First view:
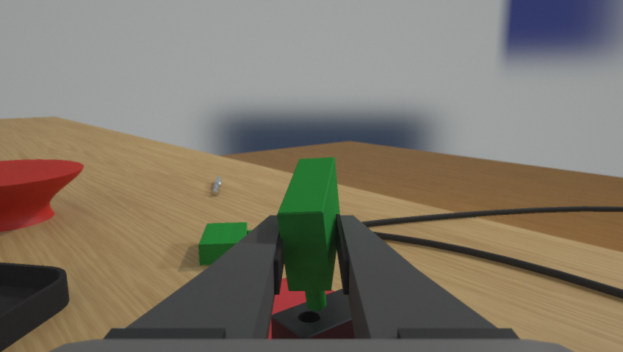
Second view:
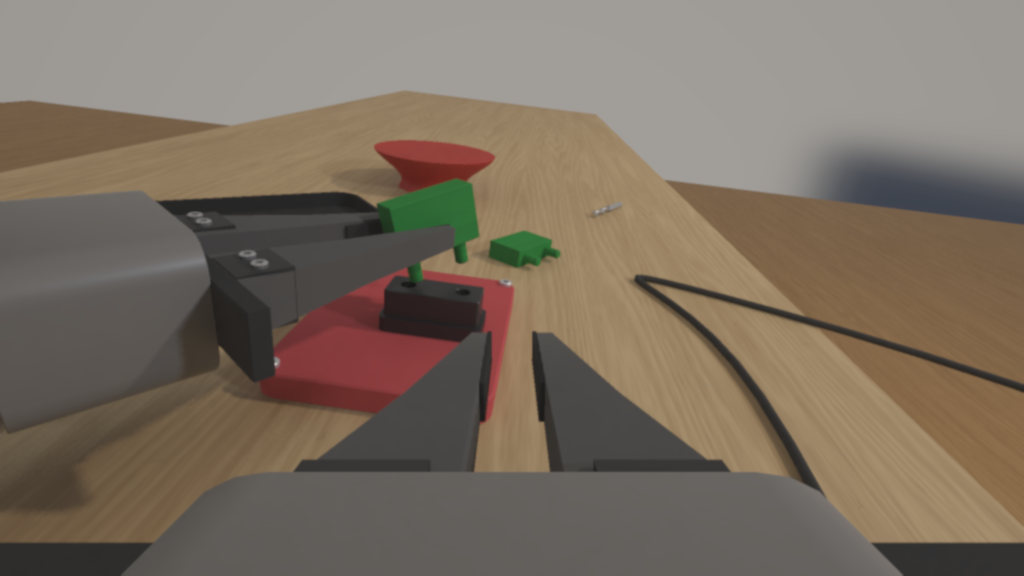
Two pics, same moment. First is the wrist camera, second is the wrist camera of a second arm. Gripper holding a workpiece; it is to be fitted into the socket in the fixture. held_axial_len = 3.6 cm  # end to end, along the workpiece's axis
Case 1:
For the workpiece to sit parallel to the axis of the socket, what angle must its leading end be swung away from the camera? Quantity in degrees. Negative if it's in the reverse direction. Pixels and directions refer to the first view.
-12

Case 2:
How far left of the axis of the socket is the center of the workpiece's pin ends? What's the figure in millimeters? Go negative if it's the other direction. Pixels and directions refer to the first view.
6

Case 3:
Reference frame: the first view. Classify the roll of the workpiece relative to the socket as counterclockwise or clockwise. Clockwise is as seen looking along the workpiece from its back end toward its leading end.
counterclockwise

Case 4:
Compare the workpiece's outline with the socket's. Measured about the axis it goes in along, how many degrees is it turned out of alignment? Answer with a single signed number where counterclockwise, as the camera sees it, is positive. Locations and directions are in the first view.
+44 degrees

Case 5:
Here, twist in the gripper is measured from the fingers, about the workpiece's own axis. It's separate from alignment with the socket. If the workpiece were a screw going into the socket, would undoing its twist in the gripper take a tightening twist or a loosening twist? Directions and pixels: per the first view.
It would take a loosening twist of 7 degrees.

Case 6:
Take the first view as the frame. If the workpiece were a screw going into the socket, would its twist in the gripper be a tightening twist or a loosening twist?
It would be a tightening twist of 7 degrees.

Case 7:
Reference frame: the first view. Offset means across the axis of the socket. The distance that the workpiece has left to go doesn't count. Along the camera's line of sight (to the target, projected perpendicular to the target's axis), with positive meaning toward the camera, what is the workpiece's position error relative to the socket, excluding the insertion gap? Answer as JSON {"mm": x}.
{"mm": -6}

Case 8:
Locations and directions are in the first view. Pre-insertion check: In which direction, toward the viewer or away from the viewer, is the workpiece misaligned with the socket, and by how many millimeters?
Away from the viewer, 6 mm

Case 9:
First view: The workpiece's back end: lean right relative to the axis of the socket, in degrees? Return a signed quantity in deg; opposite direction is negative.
-5

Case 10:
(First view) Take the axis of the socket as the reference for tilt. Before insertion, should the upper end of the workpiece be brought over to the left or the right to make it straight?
right
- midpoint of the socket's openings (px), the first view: (338, 305)
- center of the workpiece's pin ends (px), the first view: (320, 281)
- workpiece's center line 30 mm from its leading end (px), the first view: (311, 200)
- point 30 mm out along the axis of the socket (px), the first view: (340, 213)
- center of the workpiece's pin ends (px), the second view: (440, 270)
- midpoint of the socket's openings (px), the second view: (435, 288)
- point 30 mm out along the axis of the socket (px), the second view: (439, 222)
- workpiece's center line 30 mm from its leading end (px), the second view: (428, 206)
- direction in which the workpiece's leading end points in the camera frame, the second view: [0.10, 0.88, 0.47]
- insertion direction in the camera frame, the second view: [-0.11, 0.91, 0.40]
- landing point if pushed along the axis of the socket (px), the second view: (439, 280)
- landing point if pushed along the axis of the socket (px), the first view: (320, 295)

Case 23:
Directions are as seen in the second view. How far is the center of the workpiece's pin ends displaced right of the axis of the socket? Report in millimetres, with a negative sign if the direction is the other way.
1
